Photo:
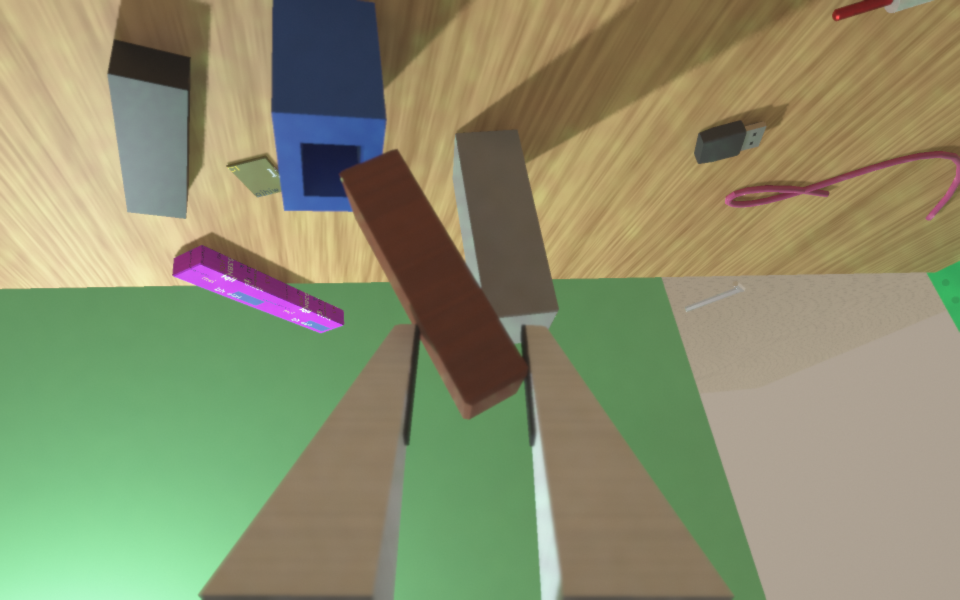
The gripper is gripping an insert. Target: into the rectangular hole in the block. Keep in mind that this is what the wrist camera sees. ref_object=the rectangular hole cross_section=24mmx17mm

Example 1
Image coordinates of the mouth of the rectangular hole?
(332, 172)
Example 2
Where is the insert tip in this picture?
(373, 182)
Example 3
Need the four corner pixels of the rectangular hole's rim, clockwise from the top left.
(299, 142), (364, 145), (360, 197), (303, 196)
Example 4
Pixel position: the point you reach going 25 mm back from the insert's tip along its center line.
(413, 253)
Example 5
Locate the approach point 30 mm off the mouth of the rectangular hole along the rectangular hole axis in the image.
(336, 261)
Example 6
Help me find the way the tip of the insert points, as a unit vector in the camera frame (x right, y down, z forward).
[-0.49, -0.82, 0.29]
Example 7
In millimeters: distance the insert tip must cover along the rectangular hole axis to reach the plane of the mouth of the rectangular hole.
7.7 mm
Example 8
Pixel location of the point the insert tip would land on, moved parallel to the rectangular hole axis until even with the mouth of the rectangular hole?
(371, 160)
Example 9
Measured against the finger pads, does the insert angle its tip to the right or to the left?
Left
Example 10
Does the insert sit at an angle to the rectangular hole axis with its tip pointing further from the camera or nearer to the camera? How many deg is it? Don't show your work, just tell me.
1° nearer
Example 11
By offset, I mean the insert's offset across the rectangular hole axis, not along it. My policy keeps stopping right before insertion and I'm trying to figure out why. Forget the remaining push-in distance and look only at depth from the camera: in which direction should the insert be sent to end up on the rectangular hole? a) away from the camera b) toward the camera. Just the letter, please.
a
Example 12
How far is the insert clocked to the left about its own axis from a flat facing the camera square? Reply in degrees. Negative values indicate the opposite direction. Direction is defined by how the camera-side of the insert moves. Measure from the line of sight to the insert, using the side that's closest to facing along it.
-9
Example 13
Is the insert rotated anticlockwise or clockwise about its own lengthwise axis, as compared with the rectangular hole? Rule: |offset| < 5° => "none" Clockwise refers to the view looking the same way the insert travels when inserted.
Anticlockwise
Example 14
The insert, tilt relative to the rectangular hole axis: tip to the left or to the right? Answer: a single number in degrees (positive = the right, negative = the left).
-21
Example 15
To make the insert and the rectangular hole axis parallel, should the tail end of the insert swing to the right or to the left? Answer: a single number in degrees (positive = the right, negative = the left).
-21
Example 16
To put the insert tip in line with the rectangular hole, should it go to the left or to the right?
Left
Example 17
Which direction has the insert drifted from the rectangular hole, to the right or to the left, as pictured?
It has drifted to the right.
